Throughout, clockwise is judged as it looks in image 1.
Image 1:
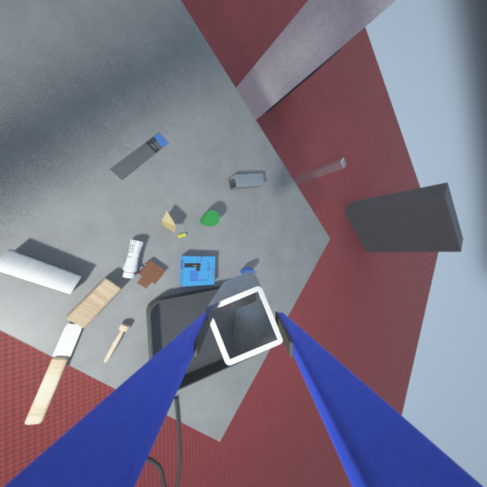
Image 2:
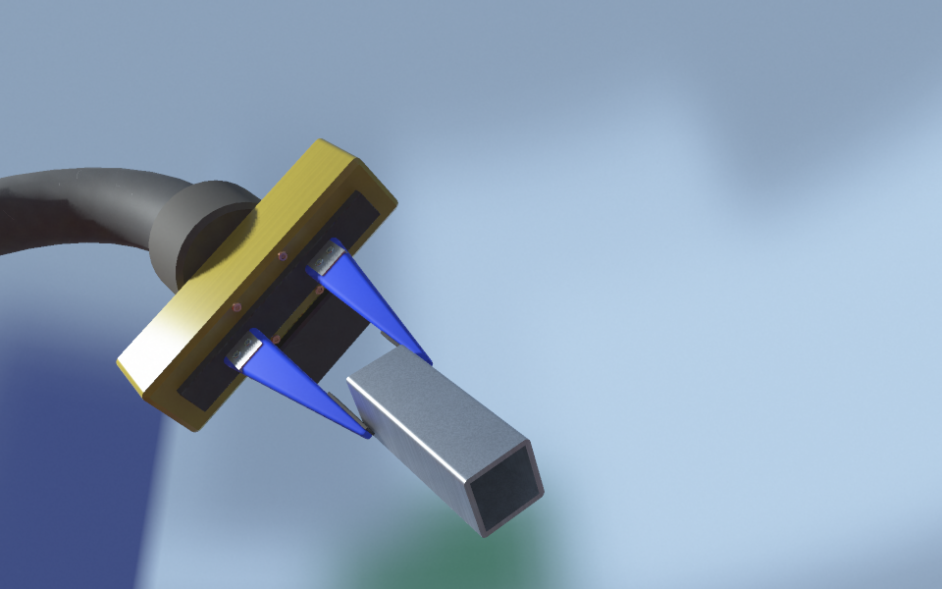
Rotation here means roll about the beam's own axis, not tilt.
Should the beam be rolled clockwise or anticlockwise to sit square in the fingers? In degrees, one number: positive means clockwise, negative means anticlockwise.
22.3
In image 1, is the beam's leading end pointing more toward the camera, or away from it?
Away
